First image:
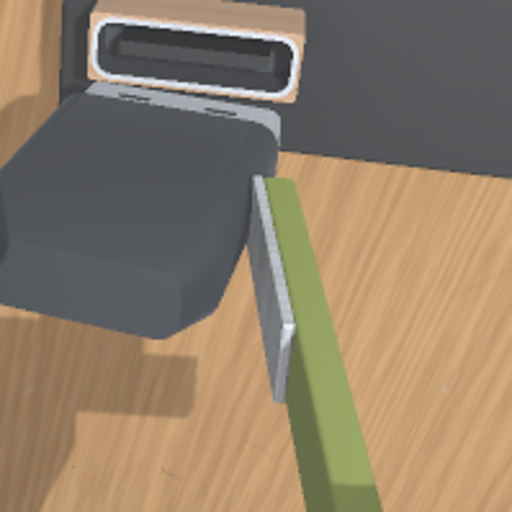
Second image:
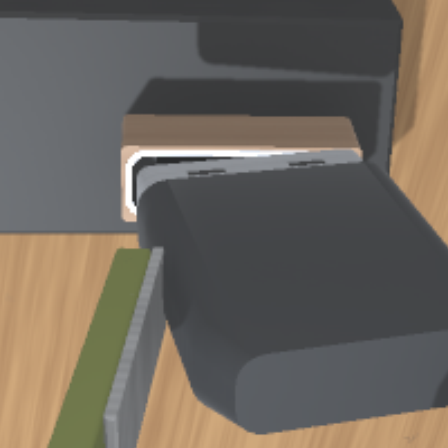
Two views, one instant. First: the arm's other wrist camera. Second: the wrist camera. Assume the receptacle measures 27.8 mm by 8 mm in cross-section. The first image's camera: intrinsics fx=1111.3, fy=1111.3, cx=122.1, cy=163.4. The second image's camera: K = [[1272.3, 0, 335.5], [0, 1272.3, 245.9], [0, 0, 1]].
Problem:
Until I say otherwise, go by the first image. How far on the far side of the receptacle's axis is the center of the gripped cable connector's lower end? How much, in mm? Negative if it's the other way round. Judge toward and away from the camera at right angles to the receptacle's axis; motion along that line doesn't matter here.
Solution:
+5

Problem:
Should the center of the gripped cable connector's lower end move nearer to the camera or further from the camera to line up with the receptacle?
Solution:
nearer

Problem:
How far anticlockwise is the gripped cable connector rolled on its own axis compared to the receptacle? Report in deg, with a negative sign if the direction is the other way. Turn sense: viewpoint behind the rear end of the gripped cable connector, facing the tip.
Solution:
+2

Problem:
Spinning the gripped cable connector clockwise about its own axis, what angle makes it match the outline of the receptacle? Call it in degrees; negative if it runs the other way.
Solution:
+2

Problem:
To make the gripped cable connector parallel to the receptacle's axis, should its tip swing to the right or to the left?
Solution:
left

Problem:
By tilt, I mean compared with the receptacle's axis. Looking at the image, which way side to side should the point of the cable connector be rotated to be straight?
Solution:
Left
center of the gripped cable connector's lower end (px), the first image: (182, 118)
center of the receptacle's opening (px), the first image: (193, 57)
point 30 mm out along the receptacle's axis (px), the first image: (170, 151)
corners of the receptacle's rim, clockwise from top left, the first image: (98, 20), (295, 42), (287, 94), (95, 72)
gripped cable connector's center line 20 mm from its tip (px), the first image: (138, 184)
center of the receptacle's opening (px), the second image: (242, 184)
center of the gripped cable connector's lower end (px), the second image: (249, 183)
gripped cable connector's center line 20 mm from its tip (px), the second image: (295, 260)
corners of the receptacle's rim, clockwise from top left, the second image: (131, 155), (351, 157), (347, 213), (132, 212)
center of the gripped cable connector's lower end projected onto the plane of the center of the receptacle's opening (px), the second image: (244, 149)
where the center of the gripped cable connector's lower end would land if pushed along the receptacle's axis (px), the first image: (189, 88)
